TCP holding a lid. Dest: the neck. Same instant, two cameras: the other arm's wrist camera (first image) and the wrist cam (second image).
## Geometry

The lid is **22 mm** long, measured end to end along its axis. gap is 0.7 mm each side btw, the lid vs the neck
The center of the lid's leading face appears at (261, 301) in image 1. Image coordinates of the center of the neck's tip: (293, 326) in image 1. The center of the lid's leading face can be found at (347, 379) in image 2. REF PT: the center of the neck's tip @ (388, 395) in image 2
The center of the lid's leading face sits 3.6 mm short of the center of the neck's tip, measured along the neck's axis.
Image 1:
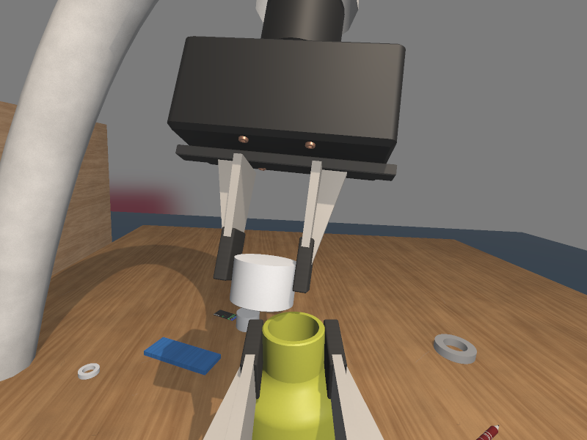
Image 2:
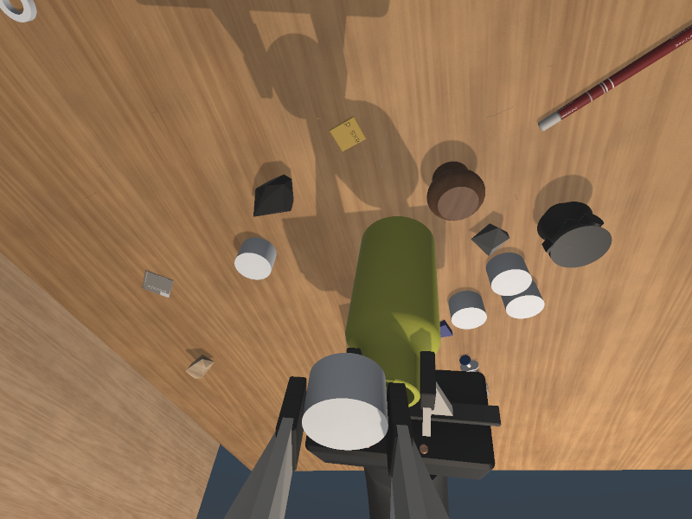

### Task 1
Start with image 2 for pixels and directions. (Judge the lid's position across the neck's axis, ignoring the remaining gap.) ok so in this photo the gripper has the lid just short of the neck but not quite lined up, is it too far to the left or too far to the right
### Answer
too far to the left
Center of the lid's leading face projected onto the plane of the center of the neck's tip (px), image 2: (348, 371)
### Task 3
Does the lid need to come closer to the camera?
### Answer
No.
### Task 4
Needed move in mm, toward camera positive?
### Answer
-16.3 mm
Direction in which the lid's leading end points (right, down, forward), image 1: [-0.12, 0.99, 0.02]
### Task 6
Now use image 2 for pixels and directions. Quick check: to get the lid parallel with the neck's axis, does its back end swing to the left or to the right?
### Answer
Left
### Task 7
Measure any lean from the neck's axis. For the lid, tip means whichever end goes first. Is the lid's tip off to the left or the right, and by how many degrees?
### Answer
The left, 5°
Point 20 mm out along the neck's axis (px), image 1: (293, 286)
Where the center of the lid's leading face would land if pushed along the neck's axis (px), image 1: (261, 307)
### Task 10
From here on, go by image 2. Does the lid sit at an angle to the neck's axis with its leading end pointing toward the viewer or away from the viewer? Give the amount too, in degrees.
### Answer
11 degrees away
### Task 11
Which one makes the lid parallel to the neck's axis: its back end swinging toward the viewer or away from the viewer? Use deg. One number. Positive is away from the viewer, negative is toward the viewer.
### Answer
11
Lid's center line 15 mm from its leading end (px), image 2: (345, 409)
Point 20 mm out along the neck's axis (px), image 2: (385, 438)
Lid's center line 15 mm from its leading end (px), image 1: (264, 273)
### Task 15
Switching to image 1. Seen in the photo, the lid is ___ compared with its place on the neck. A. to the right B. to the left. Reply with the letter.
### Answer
B
